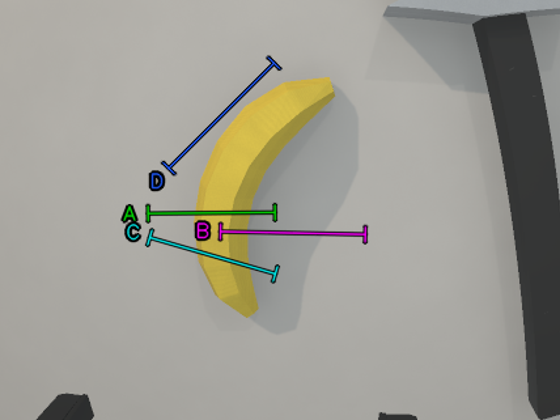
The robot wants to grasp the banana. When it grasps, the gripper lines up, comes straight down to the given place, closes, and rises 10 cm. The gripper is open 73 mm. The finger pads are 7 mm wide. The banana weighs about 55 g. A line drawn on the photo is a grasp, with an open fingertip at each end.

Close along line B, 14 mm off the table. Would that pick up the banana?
No
